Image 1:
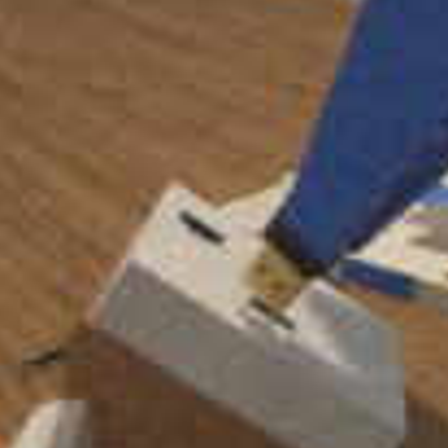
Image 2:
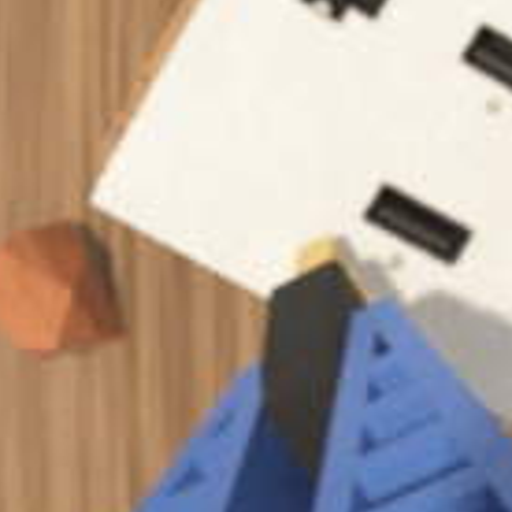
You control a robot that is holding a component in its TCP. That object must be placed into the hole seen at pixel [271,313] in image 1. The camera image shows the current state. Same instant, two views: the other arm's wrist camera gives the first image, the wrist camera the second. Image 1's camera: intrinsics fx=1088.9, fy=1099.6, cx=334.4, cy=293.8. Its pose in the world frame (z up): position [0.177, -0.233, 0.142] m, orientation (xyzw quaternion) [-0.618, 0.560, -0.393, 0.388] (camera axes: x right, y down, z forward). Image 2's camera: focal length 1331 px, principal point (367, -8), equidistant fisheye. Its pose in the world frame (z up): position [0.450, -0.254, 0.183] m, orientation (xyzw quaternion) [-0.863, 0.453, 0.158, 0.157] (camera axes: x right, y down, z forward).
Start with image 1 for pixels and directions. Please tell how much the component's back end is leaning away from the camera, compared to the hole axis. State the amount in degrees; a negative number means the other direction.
-5
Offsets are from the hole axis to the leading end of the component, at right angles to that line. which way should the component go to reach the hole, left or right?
right
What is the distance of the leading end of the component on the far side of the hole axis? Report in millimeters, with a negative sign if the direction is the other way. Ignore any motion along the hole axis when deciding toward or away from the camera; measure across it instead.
-9.7
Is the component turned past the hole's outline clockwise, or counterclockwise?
clockwise
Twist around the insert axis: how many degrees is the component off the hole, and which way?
30°, clockwise
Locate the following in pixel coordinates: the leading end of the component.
(261, 295)
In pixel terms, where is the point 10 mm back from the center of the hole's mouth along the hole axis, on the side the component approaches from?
(295, 281)
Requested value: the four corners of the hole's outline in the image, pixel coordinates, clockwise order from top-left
(250, 295), (294, 323), (293, 332), (248, 303)
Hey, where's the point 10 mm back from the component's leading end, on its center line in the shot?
(286, 263)
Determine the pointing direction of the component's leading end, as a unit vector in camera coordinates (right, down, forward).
[-0.58, 0.71, 0.40]
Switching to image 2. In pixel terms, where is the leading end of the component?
(339, 281)
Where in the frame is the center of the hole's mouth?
(418, 224)
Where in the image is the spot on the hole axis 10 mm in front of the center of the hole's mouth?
(426, 254)
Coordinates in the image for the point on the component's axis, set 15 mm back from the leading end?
(338, 343)
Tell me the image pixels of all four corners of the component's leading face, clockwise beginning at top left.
(295, 248), (330, 230), (382, 312), (348, 329)
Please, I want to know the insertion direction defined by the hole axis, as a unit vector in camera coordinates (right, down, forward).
[-0.05, -0.16, 0.99]
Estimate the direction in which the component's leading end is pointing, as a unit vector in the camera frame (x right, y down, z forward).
[-0.01, -0.23, 0.97]
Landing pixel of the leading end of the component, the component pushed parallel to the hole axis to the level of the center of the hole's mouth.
(337, 262)
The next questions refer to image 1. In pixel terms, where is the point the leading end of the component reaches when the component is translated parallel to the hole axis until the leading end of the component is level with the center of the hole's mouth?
(247, 315)
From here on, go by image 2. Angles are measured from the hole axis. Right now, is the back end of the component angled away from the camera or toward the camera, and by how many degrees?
Away from the camera, 4 degrees
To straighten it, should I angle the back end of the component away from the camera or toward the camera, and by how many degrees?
Toward the camera, 4 degrees
